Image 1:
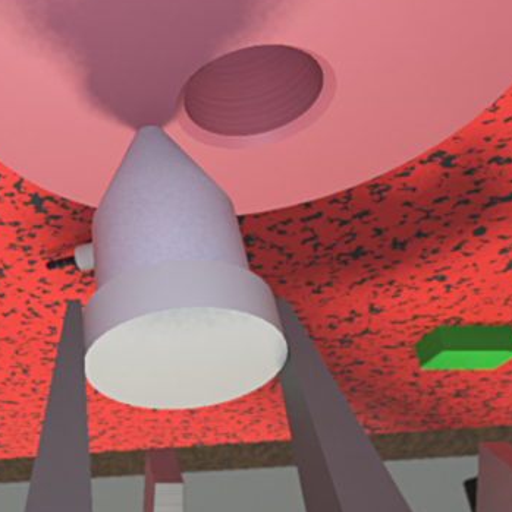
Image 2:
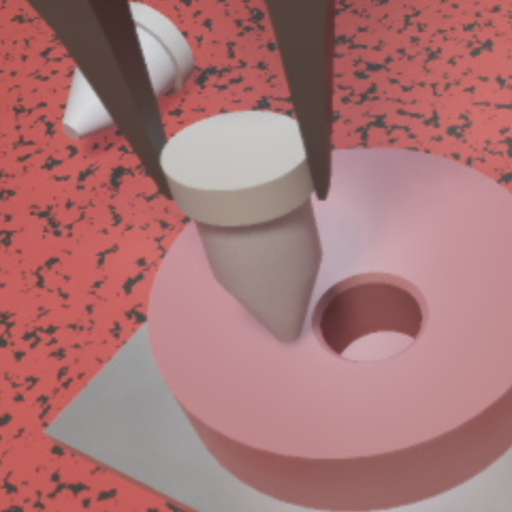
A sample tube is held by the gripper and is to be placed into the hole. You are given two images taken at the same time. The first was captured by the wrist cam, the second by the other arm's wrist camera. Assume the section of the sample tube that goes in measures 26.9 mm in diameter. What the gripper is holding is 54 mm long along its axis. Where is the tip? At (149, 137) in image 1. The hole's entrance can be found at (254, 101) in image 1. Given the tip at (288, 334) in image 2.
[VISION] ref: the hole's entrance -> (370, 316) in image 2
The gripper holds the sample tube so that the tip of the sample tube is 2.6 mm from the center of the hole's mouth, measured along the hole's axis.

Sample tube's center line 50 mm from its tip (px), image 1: (180, 343)
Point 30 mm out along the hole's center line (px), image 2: (350, 235)
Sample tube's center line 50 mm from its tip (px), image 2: (240, 164)
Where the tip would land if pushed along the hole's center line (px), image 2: (290, 340)
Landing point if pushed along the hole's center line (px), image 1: (148, 128)

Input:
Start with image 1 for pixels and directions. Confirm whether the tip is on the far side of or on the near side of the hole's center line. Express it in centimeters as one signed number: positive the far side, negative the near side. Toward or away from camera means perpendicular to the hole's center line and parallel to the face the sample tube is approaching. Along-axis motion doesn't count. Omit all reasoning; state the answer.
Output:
0.3

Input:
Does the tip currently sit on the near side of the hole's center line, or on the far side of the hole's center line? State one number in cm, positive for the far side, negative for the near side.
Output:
0.3

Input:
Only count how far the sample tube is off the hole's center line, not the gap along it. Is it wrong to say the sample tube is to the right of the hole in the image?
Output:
Yes

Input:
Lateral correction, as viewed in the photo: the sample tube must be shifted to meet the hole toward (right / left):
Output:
Right

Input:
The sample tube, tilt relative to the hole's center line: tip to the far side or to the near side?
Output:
Far side

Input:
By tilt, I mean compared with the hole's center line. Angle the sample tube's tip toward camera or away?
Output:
toward

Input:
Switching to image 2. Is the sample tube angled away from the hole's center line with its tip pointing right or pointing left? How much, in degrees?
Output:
Left, 3°

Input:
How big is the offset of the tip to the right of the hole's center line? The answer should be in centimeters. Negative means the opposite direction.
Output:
-2.2
